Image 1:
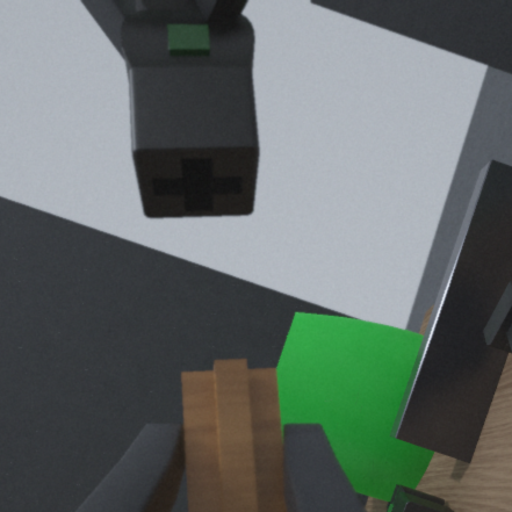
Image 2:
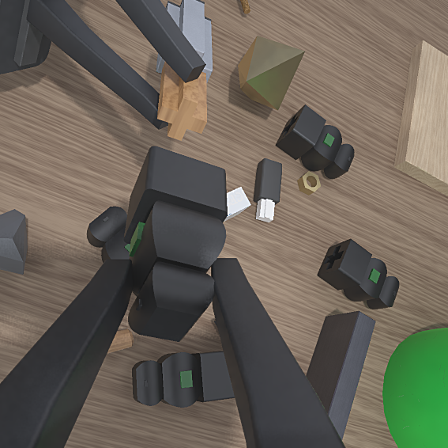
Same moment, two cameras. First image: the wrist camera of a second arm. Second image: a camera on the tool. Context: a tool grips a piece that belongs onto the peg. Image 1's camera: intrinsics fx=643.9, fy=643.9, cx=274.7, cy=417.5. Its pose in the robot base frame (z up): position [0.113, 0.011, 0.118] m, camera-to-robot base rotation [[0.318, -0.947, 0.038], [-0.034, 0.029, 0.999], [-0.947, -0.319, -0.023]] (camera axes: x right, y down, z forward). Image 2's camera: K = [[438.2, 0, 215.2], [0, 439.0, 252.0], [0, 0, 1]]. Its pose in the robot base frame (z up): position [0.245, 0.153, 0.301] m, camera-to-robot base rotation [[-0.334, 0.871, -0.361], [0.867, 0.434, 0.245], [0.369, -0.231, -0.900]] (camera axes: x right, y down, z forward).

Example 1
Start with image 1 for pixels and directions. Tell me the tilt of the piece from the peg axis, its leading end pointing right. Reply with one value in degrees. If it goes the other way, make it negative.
0

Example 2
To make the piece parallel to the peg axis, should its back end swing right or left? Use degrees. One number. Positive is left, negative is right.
0

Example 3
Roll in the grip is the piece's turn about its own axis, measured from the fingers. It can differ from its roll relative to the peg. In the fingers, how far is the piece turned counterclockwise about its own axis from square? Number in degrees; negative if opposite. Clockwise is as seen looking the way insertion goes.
-23

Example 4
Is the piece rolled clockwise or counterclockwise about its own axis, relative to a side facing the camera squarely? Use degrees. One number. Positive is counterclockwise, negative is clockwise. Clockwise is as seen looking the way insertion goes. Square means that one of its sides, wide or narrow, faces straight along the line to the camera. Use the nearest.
1

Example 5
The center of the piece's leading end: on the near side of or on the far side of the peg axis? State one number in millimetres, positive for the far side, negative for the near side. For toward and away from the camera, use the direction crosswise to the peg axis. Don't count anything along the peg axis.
-2.8

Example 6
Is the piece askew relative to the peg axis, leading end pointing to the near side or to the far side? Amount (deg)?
0 deg

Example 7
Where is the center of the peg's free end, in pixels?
x=228, y=374

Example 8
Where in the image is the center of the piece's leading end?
x=198, y=186

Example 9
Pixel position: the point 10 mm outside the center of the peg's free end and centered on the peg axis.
x=226, y=334

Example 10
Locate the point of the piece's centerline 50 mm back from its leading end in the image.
x=186, y=19

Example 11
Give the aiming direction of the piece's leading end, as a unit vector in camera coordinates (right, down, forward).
[0.09, 0.97, -0.23]

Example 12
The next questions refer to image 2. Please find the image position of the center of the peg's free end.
x=182, y=120

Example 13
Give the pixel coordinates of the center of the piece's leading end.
x=176, y=185

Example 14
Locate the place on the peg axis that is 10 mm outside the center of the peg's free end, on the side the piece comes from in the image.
x=181, y=133

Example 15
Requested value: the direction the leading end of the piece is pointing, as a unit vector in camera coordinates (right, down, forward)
[-0.02, -0.78, 0.62]

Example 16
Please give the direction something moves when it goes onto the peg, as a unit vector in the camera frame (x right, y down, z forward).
[-0.02, -0.79, 0.62]

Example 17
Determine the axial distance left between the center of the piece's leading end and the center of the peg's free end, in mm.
48.4 mm

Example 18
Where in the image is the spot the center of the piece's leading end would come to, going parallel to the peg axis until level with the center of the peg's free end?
x=180, y=110

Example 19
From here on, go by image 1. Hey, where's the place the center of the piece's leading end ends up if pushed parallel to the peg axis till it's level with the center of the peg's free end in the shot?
x=209, y=372
